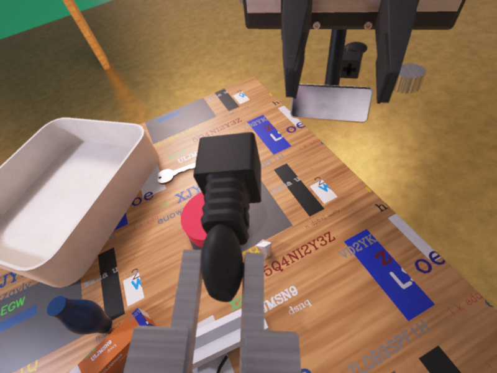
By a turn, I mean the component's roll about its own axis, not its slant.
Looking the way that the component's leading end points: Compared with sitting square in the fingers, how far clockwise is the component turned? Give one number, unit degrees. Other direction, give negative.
-14
